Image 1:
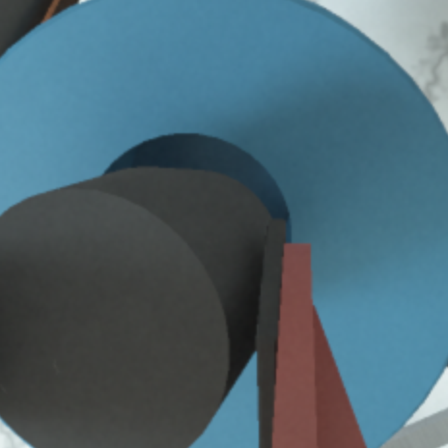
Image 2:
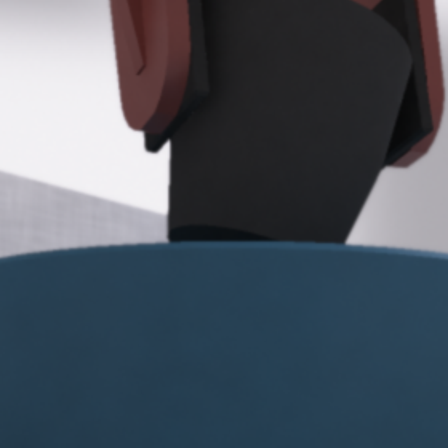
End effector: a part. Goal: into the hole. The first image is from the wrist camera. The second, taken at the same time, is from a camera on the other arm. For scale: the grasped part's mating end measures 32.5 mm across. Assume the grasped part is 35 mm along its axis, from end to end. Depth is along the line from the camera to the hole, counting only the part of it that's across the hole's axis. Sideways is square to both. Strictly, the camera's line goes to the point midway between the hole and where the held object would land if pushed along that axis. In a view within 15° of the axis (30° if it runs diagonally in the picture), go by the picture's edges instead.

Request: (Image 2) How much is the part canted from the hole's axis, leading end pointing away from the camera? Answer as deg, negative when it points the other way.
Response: -7.0

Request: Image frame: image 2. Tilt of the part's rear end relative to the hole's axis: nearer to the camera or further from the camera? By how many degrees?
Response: 7.0° further

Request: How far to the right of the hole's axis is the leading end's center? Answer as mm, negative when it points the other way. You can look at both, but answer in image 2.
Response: -3.1

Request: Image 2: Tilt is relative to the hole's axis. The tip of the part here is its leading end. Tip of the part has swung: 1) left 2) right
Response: 1

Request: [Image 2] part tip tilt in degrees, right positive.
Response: -13.6

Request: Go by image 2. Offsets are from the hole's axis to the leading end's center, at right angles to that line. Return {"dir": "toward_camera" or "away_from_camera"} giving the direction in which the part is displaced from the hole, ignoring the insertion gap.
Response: {"dir": "toward_camera"}

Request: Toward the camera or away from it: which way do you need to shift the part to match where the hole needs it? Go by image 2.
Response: Away
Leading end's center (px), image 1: [204, 248]
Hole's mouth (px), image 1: [187, 235]
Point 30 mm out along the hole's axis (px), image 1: [153, 303]
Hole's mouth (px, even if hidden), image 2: [269, 290]
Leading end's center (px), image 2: [248, 257]
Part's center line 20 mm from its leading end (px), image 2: [279, 133]
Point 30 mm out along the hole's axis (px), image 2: [268, 91]
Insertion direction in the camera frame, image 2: [0.00, 1.00, -0.05]
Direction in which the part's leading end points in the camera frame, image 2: [-0.23, 0.96, -0.17]
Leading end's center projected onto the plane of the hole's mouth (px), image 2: [248, 289]
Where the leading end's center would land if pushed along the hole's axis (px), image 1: [207, 239]

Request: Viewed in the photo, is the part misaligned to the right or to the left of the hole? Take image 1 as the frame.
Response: Right

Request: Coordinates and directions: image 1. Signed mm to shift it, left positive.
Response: 3.1 mm
